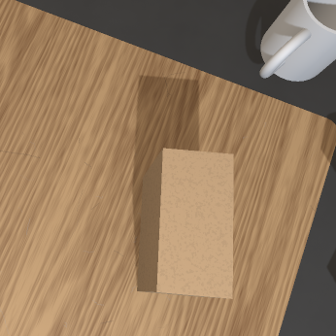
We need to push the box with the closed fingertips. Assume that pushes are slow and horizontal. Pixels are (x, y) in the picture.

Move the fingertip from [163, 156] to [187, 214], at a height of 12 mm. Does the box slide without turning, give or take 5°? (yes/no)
no
